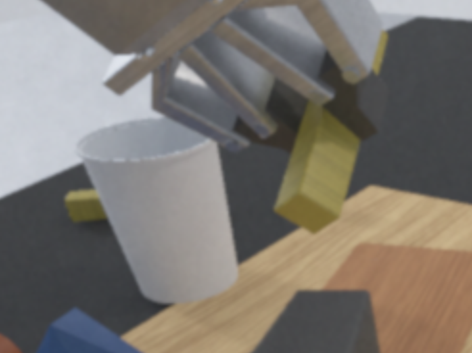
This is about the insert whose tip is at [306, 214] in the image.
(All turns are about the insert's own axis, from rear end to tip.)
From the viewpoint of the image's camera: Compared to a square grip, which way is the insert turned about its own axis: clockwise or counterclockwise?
counterclockwise
